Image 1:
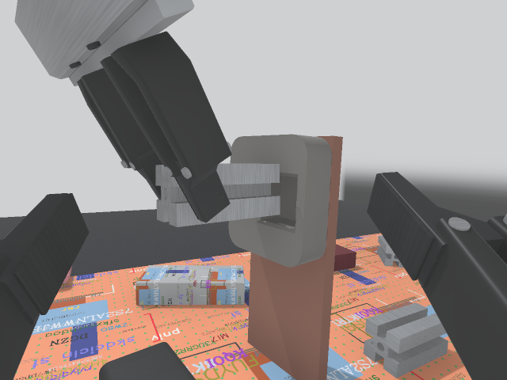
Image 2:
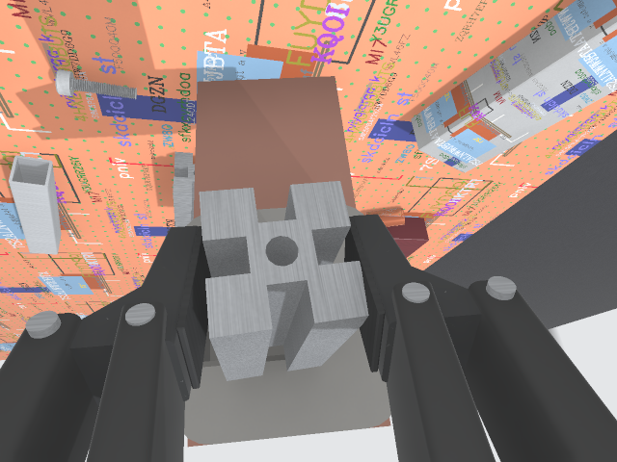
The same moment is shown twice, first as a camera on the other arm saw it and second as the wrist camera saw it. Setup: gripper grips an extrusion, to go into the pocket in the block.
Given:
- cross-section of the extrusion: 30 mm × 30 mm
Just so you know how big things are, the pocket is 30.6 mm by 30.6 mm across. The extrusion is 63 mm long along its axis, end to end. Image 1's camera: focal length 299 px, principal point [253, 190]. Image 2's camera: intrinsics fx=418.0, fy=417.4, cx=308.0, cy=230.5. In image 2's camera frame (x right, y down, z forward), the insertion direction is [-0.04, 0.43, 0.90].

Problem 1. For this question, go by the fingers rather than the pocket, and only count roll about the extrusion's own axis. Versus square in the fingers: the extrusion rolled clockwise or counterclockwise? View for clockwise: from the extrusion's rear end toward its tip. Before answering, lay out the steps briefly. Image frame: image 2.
Across its tip, its midline runs from [222, 333] to [312, 320]
Square in the fingers, that would run from [222, 329] to [313, 323]
So it's rolled about 4° counterclockwise
Final answer: Counterclockwise
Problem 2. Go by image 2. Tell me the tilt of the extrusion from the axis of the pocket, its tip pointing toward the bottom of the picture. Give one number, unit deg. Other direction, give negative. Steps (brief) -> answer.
Tip at [268, 326]
50 mm back along its center line: [277, 274]
If it were straight, that would be at [258, 277]
The difference has a component of 3.4 px toward the top of the picture
At about 4.24 px/mm, that's 3.4 / 4.24 = 0.8 mm
Its rear end leans asin(0.8 / 50) = 1° that way, so its tip points toward the bottom of the picture
Final answer: 1
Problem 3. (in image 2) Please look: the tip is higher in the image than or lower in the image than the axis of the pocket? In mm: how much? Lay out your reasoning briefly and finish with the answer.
Tip at [268, 326], pocket at [245, 310]
Gap along the axis ≈ 2.5 mm
Pushed straight in, it lands at [269, 328]
Its miss has a component of 17.1 px toward the bottom of the picture
Scale that way ≈ 2.93 px/mm
Offset = 17.1 / 2.93 = 5.8 mm
Final answer: 5.8 mm lower
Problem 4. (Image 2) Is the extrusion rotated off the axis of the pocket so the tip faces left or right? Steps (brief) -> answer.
Tip at [268, 326]
50 mm back along its center line: [277, 274]
If it were straight, that would be at [258, 277]
The difference has a component of 19.7 px right
At about 4.48 px/mm, that's 19.7 / 4.48 = 4.4 mm
Its rear end leans asin(4.4 / 50) = 5° that way, so its tip points left
Final answer: Left
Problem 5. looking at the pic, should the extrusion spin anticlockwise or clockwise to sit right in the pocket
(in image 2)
clockwise
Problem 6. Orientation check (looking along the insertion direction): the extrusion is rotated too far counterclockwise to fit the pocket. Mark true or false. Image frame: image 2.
True
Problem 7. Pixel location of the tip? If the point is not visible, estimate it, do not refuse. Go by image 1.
[264, 188]
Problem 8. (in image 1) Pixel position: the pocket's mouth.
[275, 200]
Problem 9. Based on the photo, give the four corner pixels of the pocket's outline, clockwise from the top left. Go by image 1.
[259, 173], [295, 177], [292, 229], [258, 219]
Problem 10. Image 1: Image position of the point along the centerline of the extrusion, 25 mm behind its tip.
[230, 190]
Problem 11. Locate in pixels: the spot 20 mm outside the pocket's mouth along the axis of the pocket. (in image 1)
[250, 202]
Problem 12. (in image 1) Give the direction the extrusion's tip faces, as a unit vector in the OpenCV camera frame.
[0.82, -0.05, 0.58]
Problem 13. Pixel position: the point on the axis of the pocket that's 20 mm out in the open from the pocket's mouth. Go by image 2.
[238, 293]
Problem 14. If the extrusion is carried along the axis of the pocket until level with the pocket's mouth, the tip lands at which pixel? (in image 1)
[267, 188]
